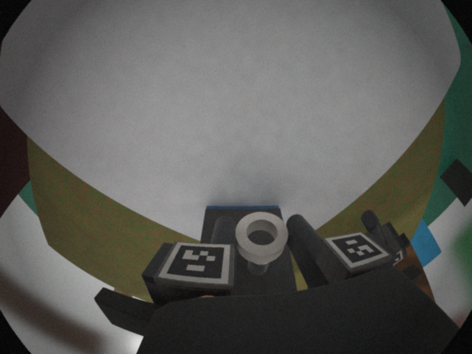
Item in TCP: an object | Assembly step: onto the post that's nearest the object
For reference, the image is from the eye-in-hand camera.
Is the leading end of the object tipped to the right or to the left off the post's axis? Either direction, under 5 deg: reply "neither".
neither
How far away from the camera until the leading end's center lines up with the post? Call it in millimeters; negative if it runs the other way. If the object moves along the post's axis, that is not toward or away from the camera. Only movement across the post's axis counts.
-4
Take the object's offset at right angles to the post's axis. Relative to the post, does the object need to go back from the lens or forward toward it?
Forward toward the lens, 4 mm.
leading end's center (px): (260, 241)
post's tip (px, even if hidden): (260, 253)
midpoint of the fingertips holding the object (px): (260, 230)
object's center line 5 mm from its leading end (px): (261, 236)
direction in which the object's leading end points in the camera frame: [0.04, 0.79, 0.61]
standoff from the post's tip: 5 mm
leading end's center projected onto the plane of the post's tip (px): (259, 246)
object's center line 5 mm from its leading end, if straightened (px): (261, 236)
